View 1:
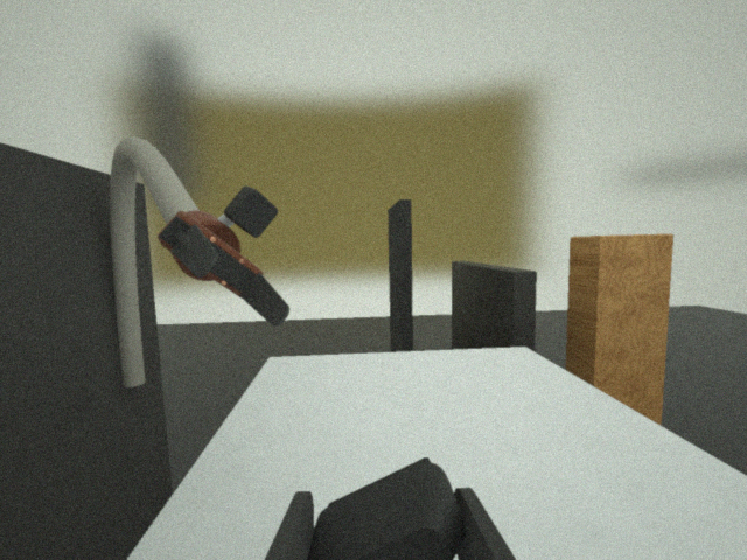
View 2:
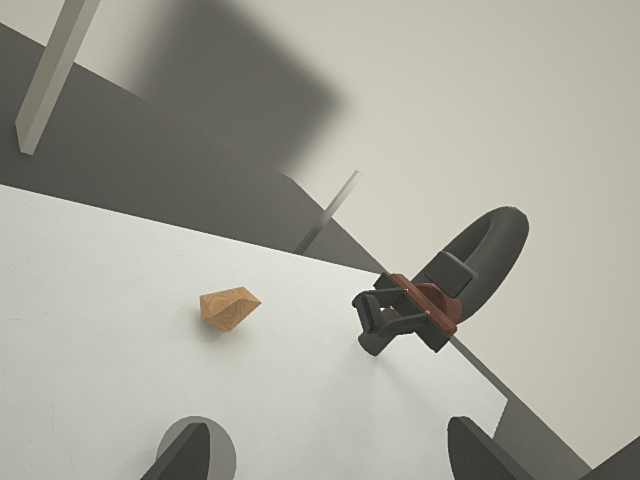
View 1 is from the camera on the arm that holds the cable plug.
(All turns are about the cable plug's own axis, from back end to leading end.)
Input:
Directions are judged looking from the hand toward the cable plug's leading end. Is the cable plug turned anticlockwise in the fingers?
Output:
Yes

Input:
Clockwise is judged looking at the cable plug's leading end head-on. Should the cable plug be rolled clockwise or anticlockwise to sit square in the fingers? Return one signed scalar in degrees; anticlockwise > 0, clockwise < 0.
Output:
25

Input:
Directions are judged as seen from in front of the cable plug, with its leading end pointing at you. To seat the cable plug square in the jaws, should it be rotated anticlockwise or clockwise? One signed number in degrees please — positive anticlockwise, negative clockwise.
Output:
25

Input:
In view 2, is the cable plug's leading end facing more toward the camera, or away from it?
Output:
Toward
